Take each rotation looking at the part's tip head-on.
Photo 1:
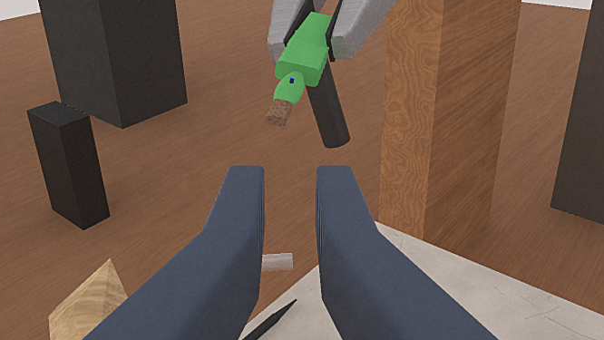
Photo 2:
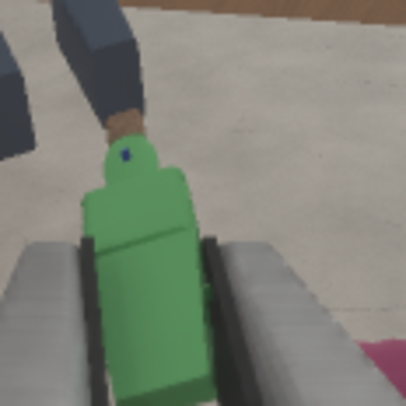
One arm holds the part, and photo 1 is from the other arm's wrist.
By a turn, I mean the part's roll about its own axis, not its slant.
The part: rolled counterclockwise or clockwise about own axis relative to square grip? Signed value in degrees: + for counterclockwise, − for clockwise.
-20
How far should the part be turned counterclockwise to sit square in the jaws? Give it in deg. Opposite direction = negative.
+20
